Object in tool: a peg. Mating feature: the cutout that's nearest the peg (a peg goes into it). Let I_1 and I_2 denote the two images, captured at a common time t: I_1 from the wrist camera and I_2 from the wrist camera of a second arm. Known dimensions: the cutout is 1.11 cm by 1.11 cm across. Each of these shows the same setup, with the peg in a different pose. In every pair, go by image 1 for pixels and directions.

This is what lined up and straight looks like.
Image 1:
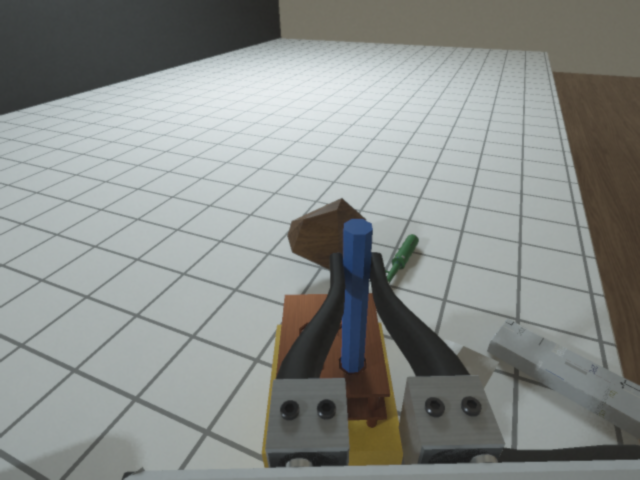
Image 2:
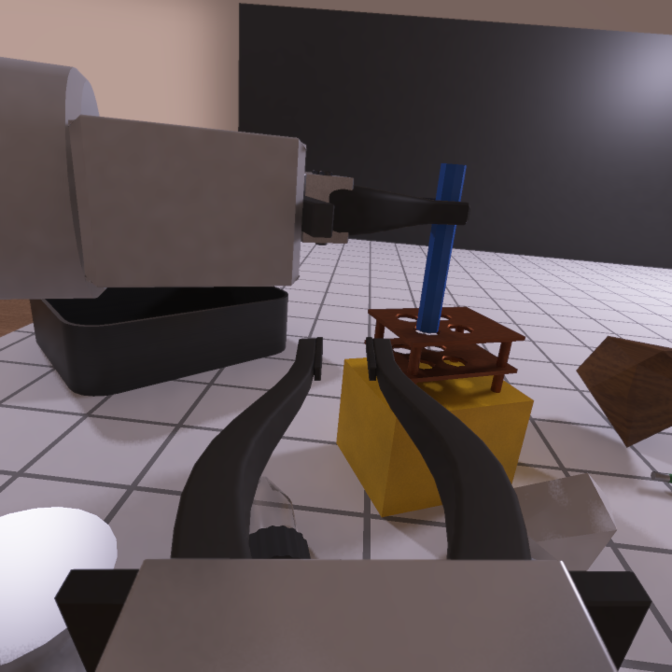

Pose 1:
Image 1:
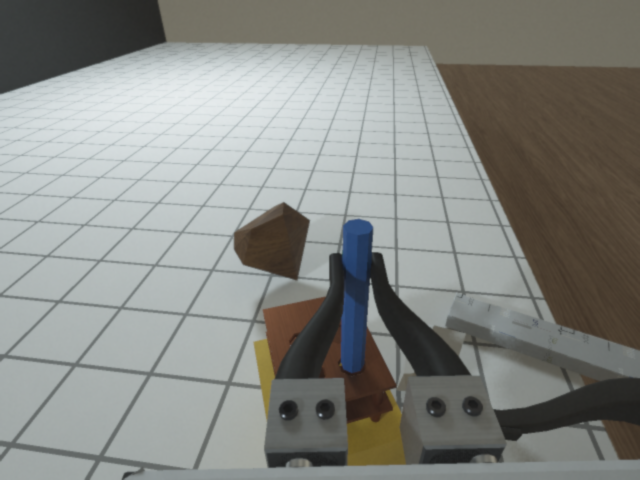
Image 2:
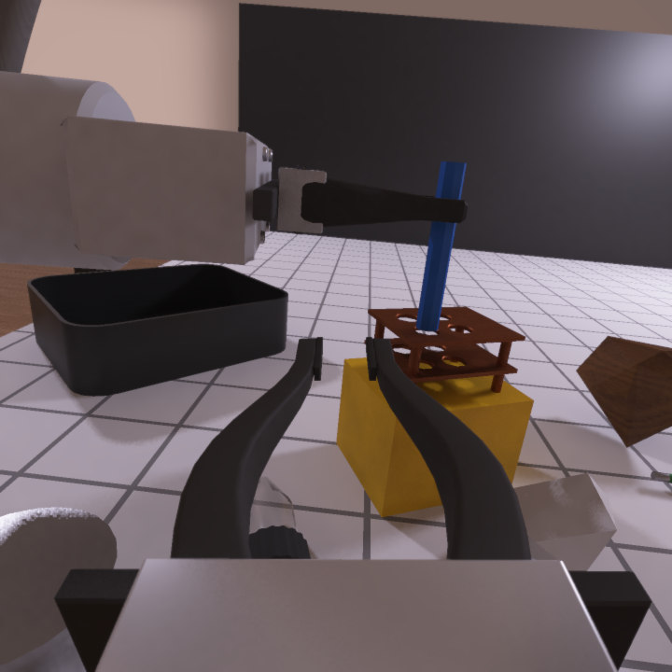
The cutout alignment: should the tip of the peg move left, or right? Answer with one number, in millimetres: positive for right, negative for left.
0
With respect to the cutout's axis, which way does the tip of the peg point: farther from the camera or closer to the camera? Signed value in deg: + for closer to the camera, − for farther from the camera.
0.1
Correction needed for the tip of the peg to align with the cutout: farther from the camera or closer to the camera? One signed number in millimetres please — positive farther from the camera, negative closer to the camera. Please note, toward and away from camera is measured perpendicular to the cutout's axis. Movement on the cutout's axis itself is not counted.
0
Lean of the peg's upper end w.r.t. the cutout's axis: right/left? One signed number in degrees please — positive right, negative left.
-0.2
